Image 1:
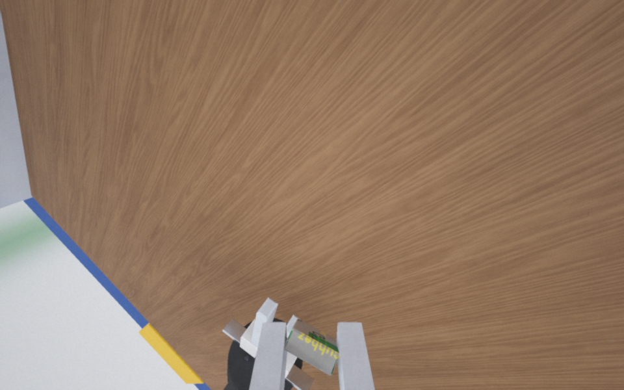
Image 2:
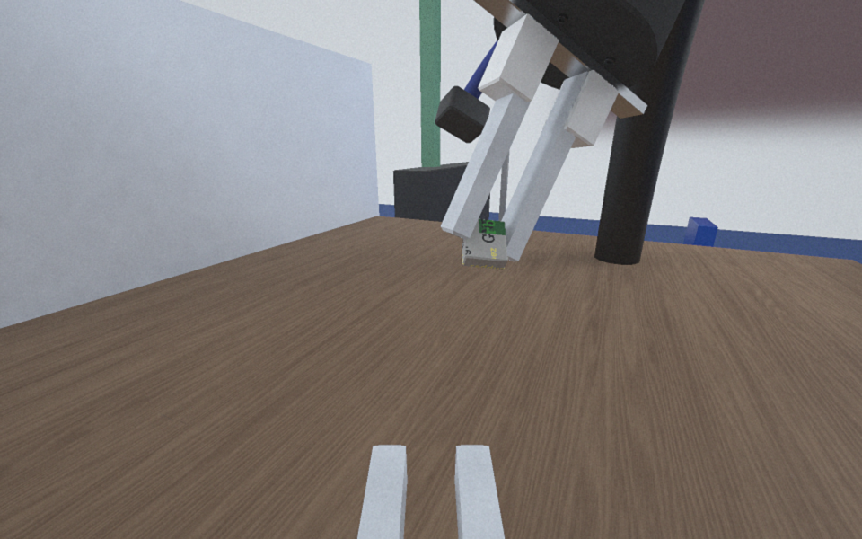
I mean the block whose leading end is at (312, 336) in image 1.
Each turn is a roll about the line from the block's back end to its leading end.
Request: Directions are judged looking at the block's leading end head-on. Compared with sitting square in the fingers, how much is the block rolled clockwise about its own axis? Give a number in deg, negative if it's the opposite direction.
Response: -25.9
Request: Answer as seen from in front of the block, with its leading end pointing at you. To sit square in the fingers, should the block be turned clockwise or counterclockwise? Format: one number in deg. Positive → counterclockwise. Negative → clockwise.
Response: -25.9
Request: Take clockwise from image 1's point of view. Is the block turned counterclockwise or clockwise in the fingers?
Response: Clockwise
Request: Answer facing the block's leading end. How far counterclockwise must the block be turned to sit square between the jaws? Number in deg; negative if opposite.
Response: -25.9
